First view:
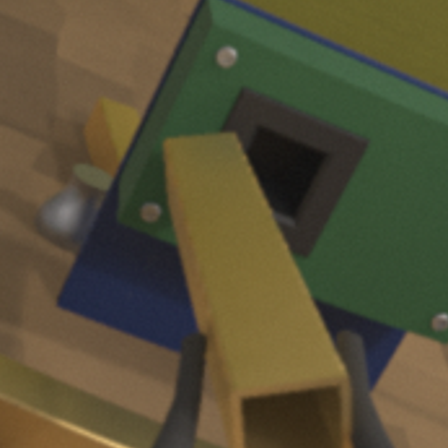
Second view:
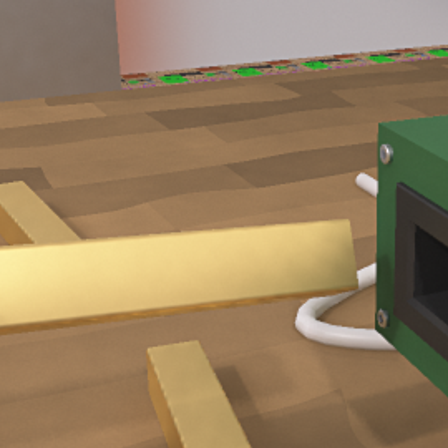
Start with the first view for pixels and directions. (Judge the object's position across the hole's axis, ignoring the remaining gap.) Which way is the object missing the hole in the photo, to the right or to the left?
It's missing it to the left.
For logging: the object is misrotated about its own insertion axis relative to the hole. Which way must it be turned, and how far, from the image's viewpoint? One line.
clockwise 28.5 degrees
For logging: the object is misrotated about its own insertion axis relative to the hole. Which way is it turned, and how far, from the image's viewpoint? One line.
counterclockwise 28.5 degrees
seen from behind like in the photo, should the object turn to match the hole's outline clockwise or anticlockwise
clockwise
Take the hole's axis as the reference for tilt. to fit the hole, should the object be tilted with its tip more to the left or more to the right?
right
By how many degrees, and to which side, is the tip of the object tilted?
4.3° to the left
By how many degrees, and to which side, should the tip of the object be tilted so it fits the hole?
4.3° to the right
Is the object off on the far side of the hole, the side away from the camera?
No
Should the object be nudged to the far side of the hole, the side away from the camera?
Yes
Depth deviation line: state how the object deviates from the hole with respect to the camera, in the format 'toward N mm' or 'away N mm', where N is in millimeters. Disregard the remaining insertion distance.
toward 10 mm
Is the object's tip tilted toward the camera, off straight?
No.
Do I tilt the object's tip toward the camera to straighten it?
Yes.
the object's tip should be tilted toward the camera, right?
yes
